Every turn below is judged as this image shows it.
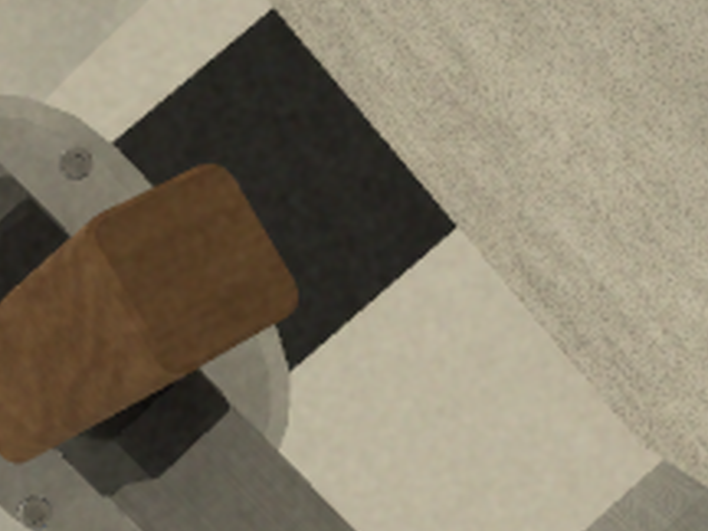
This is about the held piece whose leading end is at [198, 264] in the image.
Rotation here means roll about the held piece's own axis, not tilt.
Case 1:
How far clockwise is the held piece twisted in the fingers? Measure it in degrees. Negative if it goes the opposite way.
14.3
